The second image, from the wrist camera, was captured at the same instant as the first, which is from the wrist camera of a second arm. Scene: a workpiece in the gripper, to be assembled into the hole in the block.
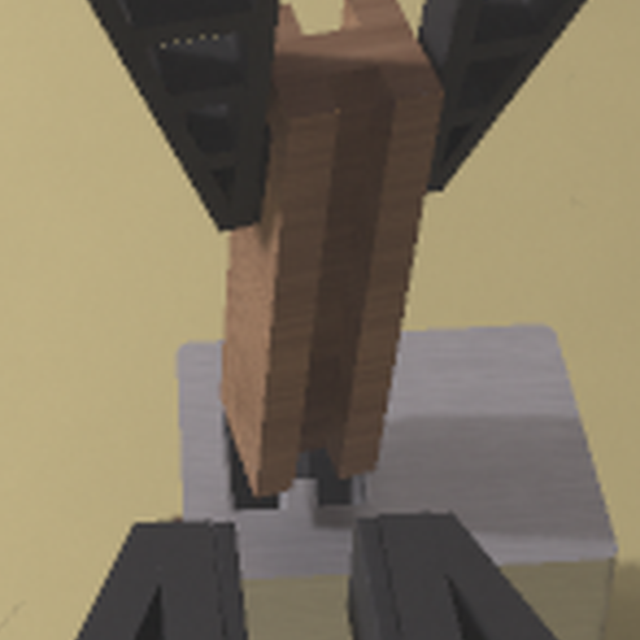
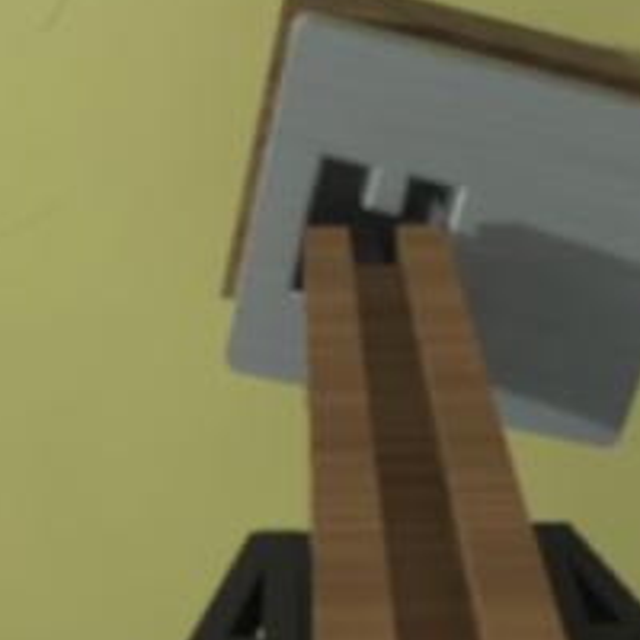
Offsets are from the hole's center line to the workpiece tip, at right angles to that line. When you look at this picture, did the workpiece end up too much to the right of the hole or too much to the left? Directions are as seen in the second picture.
left
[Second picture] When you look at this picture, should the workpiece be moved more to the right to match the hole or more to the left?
right
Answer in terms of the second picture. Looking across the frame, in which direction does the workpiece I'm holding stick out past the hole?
To the left.
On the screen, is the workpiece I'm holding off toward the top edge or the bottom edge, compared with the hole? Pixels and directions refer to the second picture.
bottom
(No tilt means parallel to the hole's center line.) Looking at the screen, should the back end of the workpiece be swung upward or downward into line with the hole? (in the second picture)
upward
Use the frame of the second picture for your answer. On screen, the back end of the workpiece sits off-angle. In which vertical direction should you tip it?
Up
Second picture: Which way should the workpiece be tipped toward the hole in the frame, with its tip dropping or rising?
dropping
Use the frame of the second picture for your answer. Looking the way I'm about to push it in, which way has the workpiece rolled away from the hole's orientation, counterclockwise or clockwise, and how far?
Counterclockwise, 13°.
